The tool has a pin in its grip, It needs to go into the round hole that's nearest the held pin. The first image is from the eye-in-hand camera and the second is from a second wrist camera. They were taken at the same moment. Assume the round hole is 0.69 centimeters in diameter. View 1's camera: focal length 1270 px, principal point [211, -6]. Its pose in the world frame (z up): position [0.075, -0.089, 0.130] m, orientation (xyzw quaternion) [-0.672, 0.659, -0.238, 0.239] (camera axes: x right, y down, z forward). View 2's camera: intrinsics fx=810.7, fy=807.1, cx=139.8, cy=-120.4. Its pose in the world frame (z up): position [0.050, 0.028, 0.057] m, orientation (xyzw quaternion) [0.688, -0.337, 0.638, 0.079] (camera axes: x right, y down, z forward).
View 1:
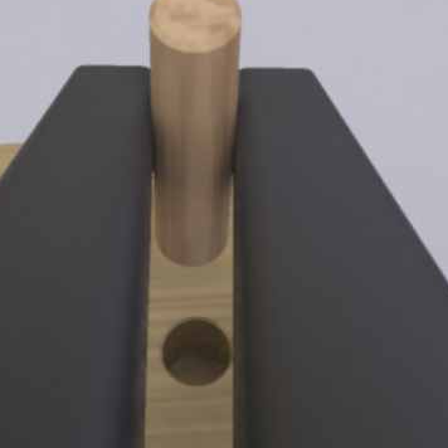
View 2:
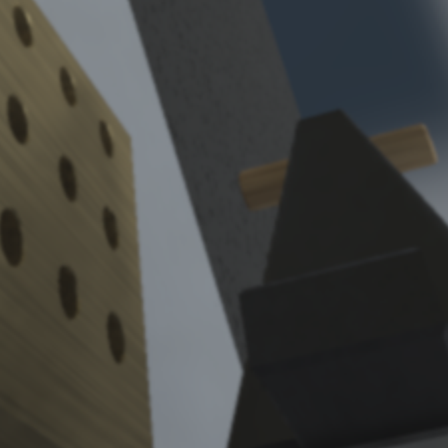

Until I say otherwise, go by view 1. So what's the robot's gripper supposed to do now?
It's lined up and straight, so push it straight in.
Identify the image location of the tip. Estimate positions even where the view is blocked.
[191, 236]
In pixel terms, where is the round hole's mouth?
[196, 350]
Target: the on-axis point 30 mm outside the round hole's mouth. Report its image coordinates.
[194, 195]
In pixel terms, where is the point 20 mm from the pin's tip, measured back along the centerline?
[194, 100]
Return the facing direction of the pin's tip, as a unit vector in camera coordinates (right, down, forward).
[-0.02, 0.64, 0.77]
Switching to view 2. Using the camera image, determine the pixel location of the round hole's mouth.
[111, 228]
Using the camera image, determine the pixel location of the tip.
[244, 192]
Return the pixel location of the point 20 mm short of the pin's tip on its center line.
[366, 159]
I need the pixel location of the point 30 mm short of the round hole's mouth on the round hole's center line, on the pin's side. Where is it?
[284, 182]
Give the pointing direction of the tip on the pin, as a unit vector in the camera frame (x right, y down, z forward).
[-0.94, 0.31, 0.16]
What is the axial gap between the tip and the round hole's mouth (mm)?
23
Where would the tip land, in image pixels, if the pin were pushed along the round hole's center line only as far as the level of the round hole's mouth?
[110, 227]
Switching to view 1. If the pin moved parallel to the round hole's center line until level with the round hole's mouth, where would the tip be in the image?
[193, 351]
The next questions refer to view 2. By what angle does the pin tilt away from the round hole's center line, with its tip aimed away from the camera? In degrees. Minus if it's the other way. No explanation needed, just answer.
-1
